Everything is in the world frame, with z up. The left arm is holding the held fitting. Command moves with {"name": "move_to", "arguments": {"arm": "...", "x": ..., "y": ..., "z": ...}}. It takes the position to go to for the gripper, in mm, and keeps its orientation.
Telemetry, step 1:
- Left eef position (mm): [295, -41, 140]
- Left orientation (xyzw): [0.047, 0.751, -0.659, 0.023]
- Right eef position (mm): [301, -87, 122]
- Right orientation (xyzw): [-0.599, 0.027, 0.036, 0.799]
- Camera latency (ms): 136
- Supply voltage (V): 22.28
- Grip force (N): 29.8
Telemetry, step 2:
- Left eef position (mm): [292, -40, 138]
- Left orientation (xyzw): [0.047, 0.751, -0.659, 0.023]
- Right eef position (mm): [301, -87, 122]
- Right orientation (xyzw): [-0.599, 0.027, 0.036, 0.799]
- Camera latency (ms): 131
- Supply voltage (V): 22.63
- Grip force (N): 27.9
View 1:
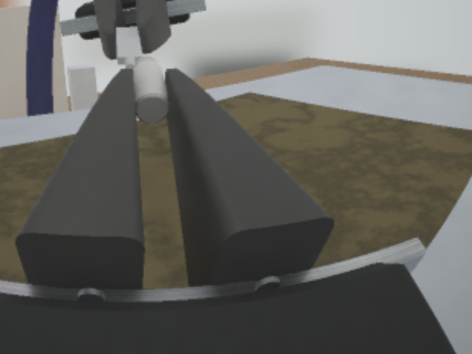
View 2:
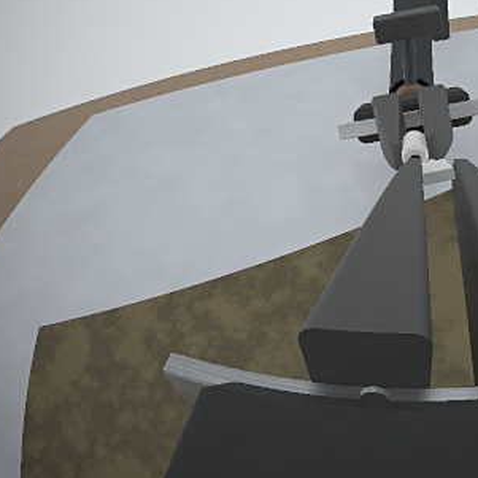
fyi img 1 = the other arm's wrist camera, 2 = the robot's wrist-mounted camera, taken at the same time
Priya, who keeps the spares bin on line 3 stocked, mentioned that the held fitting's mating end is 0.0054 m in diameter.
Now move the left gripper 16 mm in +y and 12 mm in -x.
{"name": "move_to", "arguments": {"arm": "left", "x": 280, "y": -24, "z": 138}}
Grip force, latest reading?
27.9 N
